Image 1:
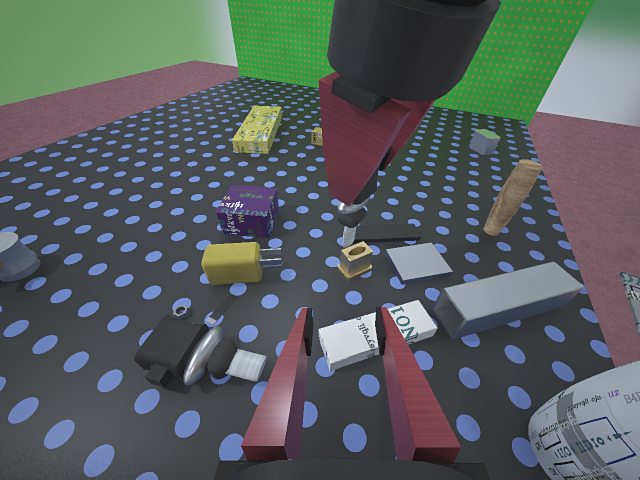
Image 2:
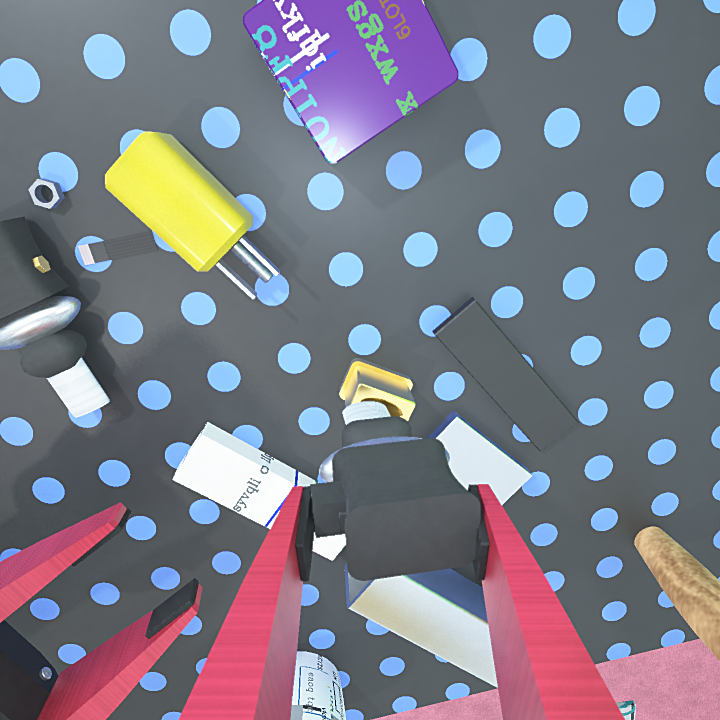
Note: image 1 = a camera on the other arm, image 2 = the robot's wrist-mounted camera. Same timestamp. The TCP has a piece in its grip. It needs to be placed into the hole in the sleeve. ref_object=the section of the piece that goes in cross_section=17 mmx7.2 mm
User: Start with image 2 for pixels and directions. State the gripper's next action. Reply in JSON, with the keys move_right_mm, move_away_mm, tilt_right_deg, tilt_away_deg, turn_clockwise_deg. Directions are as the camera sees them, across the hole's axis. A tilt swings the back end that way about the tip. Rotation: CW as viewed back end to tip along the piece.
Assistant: {"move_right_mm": 6.5, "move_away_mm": 7.5, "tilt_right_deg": -5, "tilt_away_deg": 0, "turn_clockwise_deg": 25}
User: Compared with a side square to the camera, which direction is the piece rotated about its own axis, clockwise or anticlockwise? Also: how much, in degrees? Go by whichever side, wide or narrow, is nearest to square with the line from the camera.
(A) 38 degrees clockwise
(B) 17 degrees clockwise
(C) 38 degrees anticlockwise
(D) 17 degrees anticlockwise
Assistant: B
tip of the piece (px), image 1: (348, 242)
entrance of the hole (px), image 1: (357, 250)
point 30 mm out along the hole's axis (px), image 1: (361, 224)
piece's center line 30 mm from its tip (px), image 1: (352, 212)
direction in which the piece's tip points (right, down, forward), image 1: [-0.07, 0.77, 0.63]
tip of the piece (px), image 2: (364, 409)
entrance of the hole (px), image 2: (381, 409)
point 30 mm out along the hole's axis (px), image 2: (389, 445)
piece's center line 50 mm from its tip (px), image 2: (391, 478)
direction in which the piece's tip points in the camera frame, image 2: [-0.15, -0.32, 0.93]
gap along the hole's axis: 12.1 mm
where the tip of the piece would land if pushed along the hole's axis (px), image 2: (361, 396)
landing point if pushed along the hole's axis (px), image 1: (346, 252)
